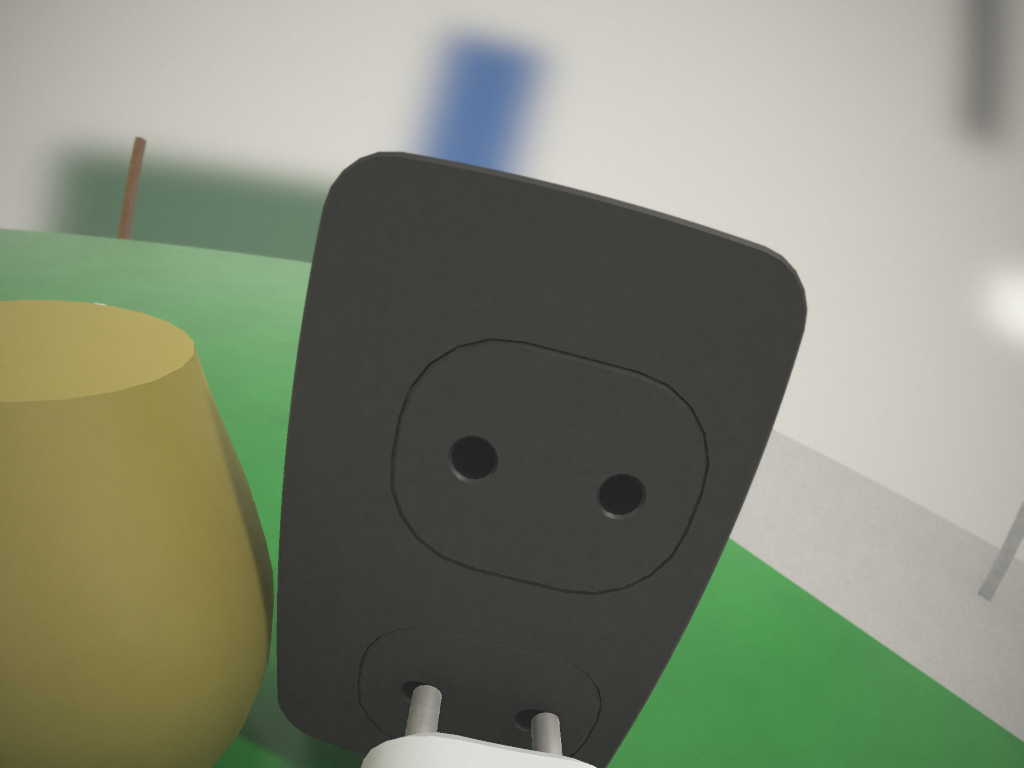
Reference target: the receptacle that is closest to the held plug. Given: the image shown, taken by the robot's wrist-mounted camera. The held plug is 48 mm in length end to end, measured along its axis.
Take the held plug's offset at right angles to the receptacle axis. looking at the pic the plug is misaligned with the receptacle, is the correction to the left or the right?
to the left
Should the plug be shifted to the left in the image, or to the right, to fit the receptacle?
It should be shifted to the left.
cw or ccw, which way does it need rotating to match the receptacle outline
ccw
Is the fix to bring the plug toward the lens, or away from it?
Away from the lens, 3.4 mm.
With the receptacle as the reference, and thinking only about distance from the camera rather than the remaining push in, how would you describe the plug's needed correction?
Further from the camera
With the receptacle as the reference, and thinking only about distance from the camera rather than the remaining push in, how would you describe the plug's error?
Closer to the camera than the target
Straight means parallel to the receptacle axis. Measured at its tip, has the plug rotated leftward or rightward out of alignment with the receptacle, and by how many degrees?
Leftward, 5°
